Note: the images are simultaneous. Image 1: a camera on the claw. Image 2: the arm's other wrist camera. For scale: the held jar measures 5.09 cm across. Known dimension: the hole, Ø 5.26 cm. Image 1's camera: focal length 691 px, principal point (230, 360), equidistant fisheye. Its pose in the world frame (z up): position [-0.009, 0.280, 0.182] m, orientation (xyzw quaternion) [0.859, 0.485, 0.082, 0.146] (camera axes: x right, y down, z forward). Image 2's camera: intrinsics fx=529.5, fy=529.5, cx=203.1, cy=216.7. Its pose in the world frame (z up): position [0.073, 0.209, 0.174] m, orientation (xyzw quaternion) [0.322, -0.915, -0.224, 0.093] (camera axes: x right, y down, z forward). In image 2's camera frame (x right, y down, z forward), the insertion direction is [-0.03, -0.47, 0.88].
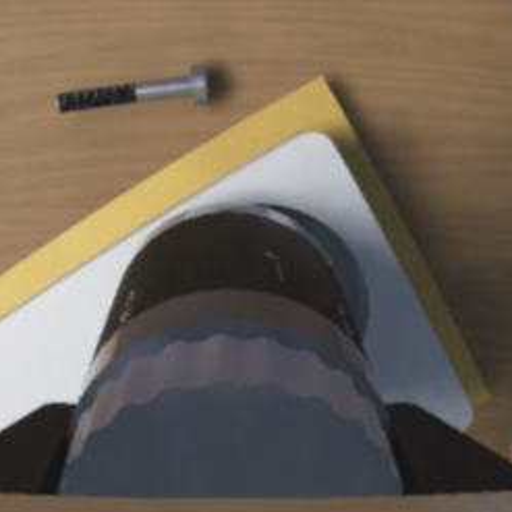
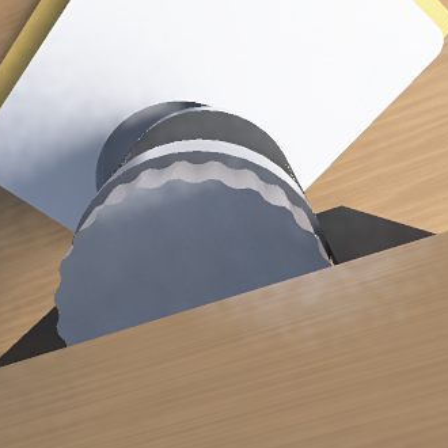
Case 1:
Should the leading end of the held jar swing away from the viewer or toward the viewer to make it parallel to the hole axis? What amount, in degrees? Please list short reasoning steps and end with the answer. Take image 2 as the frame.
If it were straight, the held jar would be seen about 25° from end-on
It's seen about 17° from end-on
Its rear end leans 25 - 17 = 8° toward the viewer, so its leading end points away from the viewer
So: 8° toward
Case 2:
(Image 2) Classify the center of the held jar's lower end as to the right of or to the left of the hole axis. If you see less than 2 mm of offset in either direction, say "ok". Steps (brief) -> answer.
Leading end at (206, 190), hole at (181, 184)
Gap along the axis ≈ 3.9 mm
Pushed straight in, it lands at (206, 185)
Its miss has a component of 25.2 px to the right
Scale that way ≈ 3.23 px/mm
Offset = 25.2 / 3.23 = 7.8 mm
So: right
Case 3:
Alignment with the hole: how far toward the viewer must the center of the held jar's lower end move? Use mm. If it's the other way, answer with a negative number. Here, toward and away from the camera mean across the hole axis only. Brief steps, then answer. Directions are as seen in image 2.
Image 2: leading end at (206, 190), hole at (181, 184)
Image 1: leading end at (229, 306), hole at (260, 314)
Let g be the gap along the axis, d the offset away from image 2's camera, and s the offset to the right in image 2
s ≈ 7.8 mm
In image 2 it looks 1.6 mm out along the axis: 0.42 g + 0.91 d - 0.05 s = 1.6
In image 1 it looks -2.8 mm out along the axis: 0.27 g - 0.85 d - 0.45 s = -2.8
Solving: g = 3.9 mm, d = 0.4 mm
So: 0.4
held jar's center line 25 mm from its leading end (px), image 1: (229, 358)
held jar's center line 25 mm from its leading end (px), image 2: (204, 217)
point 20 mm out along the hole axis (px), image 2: (180, 214)
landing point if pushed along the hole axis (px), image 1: (229, 302)
